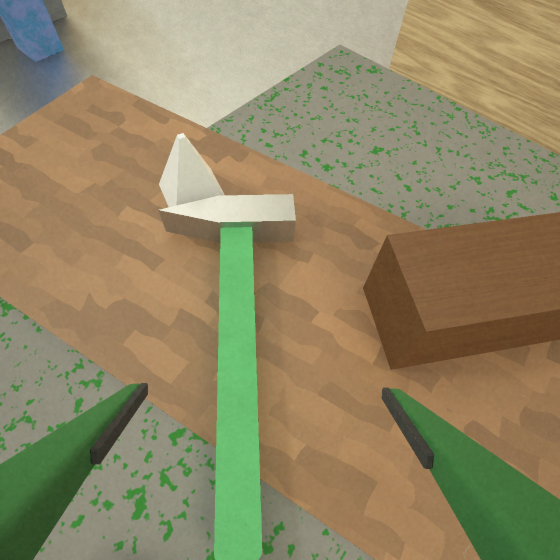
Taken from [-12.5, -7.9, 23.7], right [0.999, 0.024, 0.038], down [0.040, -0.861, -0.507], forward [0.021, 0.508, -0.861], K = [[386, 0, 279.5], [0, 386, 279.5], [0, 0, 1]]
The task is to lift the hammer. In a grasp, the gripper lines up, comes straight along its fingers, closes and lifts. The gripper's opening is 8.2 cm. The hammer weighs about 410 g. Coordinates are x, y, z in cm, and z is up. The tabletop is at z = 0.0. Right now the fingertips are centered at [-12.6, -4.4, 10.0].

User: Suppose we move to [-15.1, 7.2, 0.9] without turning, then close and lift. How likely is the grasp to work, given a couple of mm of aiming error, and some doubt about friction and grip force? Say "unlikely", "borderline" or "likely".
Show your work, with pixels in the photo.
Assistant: Open fingertips: [178, 256] and [294, 259]
Their height above the table: 0.9 cm
Way in: clear.
The fingers overlap it by 1.4 cm from their tips.
Width at the pads: 2.2 cm
Once gripped, the pads press on it head-on.
Weight: about 410 g
Center of mass: [241, 233]
The pads can hold that.
Answer: likely

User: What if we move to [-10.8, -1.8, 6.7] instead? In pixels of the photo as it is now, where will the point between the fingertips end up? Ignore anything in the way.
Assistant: [305, 354]
